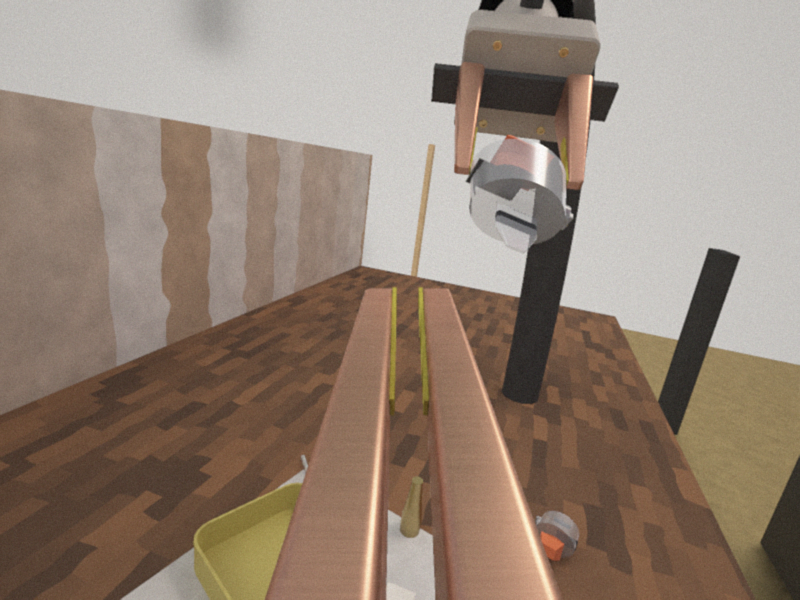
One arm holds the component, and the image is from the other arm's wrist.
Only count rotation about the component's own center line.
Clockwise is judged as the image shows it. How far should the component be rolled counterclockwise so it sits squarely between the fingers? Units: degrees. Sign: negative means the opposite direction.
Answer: +19
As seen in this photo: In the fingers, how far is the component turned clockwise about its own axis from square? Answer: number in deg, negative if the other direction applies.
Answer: +19
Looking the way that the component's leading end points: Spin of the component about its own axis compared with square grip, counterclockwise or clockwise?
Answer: counterclockwise
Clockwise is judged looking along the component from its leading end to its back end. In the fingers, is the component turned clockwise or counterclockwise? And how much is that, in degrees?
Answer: clockwise, 19 deg
